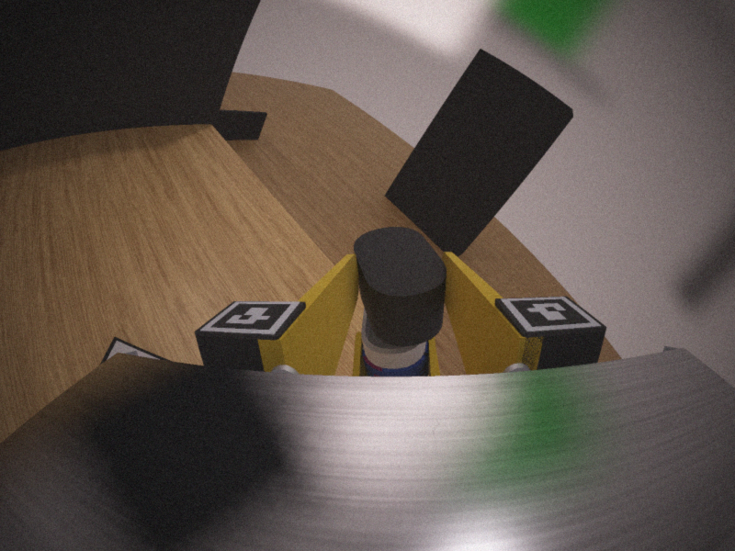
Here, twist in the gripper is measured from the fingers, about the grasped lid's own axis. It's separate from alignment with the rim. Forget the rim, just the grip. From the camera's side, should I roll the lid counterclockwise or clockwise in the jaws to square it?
clockwise
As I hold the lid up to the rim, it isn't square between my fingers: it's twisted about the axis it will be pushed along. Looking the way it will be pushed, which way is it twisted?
Counterclockwise
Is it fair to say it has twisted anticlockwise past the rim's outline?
Yes
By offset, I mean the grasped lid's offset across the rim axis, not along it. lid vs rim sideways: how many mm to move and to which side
3.4 mm, left
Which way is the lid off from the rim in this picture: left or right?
right
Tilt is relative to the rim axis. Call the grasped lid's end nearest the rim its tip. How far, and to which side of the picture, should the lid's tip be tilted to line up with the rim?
2° to the right
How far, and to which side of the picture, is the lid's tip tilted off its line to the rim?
2° to the left
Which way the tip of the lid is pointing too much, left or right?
It points too much to the left.
